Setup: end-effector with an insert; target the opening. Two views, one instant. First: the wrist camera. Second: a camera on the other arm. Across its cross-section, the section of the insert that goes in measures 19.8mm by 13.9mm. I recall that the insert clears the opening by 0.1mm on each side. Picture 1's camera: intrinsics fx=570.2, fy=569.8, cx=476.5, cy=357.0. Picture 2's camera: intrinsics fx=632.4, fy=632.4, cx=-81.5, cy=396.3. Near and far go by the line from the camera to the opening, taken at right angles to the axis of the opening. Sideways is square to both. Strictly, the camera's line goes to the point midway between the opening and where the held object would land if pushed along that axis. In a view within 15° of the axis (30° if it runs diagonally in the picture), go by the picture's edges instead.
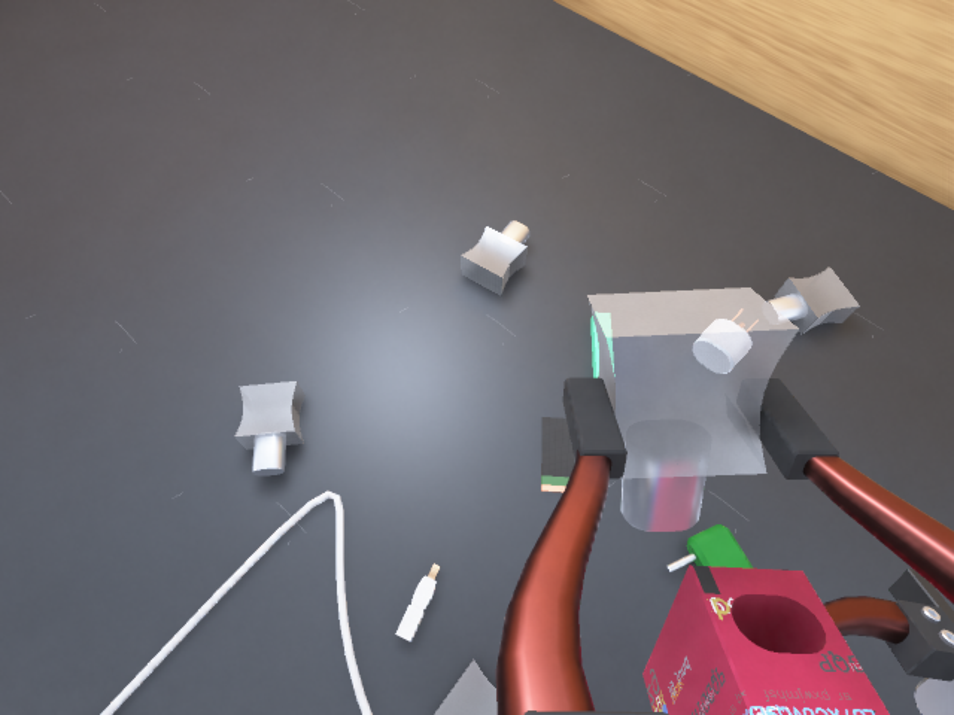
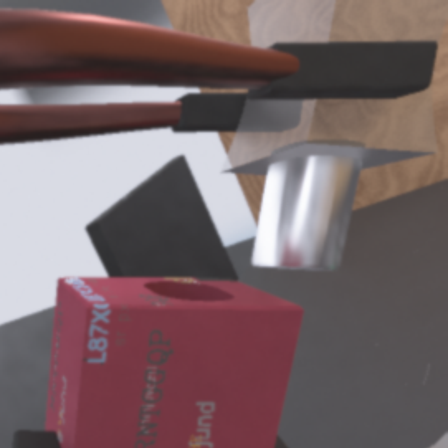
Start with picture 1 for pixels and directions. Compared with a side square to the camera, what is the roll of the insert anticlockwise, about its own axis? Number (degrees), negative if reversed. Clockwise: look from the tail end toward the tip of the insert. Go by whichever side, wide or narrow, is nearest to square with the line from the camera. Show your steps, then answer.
Across its tip, its midline runs from (623, 514) to (695, 511)
Square to the camera, that would run from (622, 506) to (697, 520)
So it's rolled about 20° anticlockwise
So: 20
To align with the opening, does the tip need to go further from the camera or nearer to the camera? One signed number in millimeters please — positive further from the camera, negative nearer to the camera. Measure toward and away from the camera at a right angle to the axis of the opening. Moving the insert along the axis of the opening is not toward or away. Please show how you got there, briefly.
Picture 1: tip at (659, 513), opening at (777, 622)
Picture 2: tip at (293, 268), opening at (186, 290)
Let g be the gap along the axis, d the offset away from picture 1's camera, and s the offset to the right in picture 1
s ≈ -32.4 mm
In picture 1 it looks 6.3 mm out along the axis: 0.71 g + 0.7 d + 0.1 s = 6.3
In picture 2 it looks 6.4 mm out along the axis: 0.98 g - 0.05 d - 0.17 s = 6.4
Solving: g = 1.5 mm, d = 12.1 mm
So: -12.1
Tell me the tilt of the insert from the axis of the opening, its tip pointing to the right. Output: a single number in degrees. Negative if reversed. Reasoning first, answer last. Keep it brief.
Tip at (659, 513)
50 mm back along its center line: (680, 340)
If it were straight, that would be at (718, 347)
The difference has a component of 37.7 px to the left
At about 4.81 px/mm, that's 37.7 / 4.81 = 7.8 mm
Its tail end leans asin(7.8 / 50) = 9° that way, so its tip points to the right
So: 9
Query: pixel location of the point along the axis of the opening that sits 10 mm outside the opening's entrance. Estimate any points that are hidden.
(795, 593)
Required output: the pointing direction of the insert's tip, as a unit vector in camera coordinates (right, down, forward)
[0.05, 0.89, 0.46]
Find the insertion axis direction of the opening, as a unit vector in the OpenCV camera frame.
[-0.09, 0.85, 0.51]
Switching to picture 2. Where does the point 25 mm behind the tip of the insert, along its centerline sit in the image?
(317, 146)
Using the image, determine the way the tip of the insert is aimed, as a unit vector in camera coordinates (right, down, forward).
[-0.08, 0.97, 0.21]
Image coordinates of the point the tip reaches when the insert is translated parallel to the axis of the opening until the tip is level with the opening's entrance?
(291, 275)
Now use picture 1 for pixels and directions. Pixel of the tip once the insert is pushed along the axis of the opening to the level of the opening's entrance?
(657, 517)
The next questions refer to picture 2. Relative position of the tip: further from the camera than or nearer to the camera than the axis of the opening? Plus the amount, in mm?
29.3 mm further
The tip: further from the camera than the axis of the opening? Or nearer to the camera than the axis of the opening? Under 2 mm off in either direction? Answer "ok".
Further
